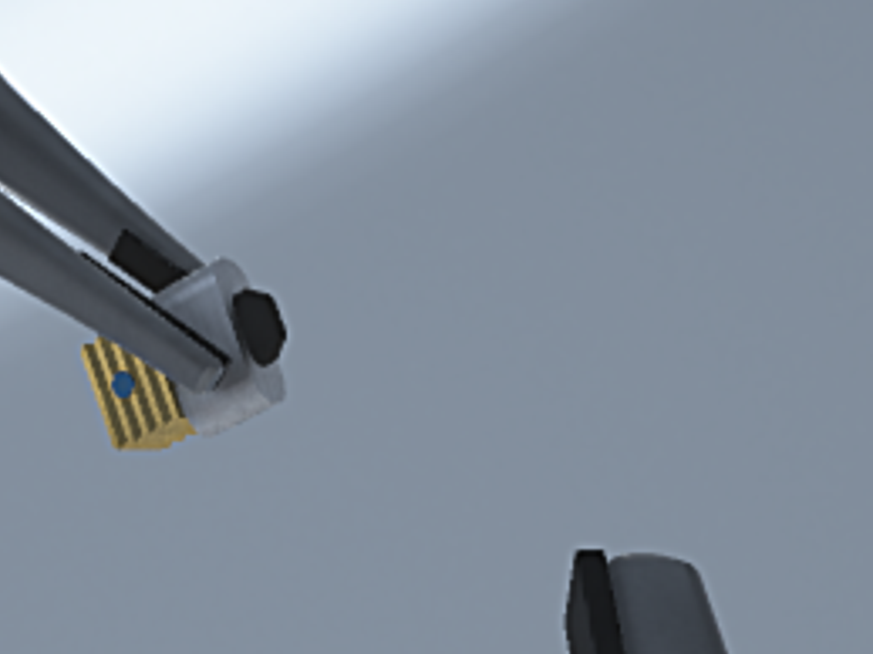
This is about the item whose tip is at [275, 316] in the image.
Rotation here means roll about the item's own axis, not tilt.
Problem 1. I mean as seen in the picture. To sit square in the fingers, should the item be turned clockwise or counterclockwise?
Counterclockwise
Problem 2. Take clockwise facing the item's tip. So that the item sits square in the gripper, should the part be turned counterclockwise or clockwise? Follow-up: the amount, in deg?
Counterclockwise, 19°
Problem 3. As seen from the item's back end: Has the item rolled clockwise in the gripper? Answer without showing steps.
No
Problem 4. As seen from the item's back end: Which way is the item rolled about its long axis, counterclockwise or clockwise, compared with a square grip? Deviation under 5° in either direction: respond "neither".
Counterclockwise
